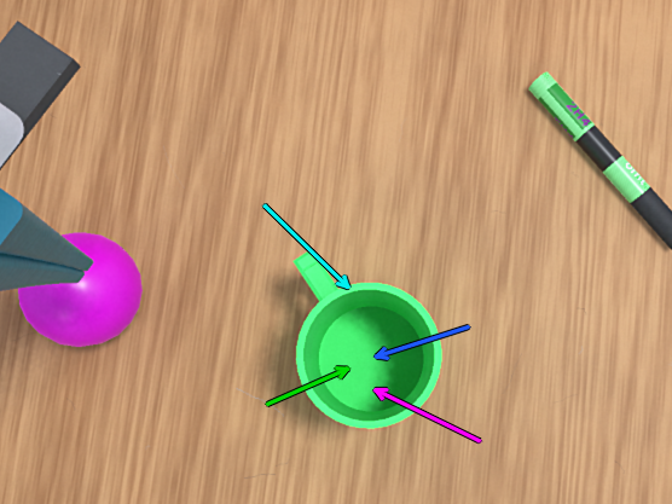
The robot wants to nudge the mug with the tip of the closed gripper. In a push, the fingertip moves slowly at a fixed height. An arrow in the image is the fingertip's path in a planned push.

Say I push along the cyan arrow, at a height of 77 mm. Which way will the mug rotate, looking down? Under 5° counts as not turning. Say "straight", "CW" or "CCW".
CW
